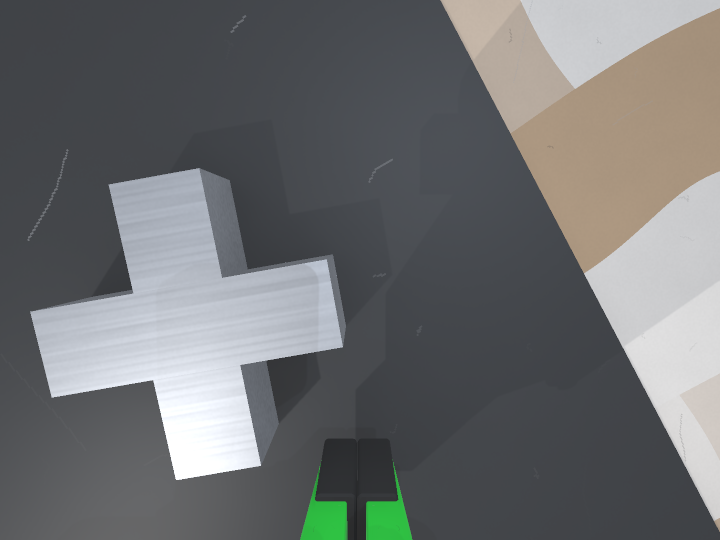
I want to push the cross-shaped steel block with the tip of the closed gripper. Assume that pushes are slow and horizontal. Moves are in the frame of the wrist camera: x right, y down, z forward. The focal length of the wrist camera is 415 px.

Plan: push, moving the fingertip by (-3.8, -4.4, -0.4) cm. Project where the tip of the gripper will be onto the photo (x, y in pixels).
(215, 325)

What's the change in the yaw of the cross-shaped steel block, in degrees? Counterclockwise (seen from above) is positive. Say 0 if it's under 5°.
0

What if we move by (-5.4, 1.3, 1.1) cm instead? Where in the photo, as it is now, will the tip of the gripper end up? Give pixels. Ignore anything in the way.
(177, 507)
